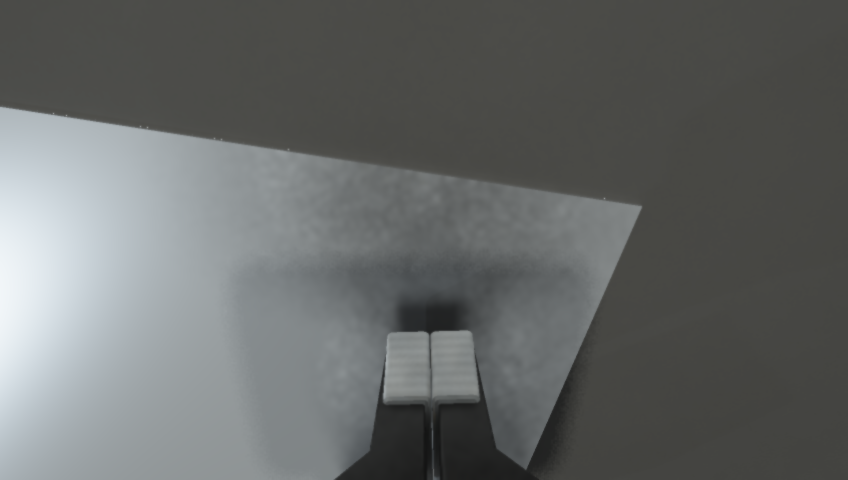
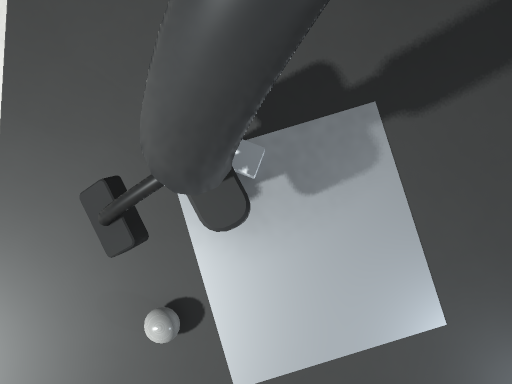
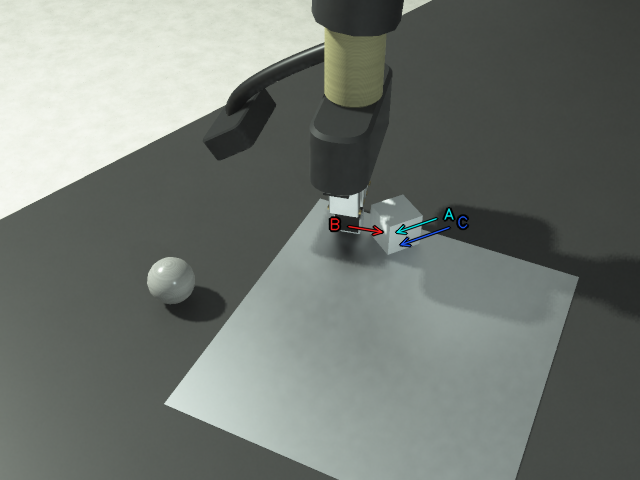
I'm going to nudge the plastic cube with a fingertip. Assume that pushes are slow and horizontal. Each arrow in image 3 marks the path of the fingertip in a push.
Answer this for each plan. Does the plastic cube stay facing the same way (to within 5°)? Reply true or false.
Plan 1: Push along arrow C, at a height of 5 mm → false
